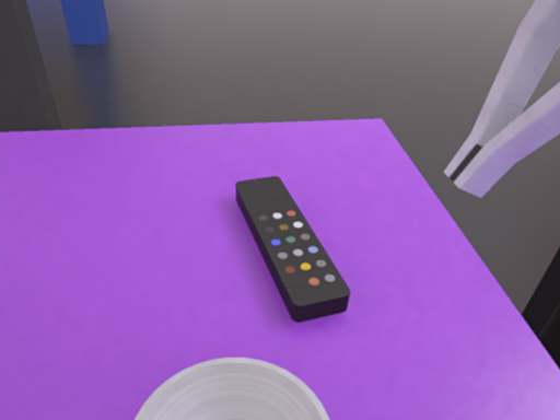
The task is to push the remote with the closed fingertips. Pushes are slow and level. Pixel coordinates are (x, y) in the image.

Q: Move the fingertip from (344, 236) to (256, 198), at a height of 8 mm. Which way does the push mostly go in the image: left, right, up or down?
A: left

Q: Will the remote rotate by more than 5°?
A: Yes
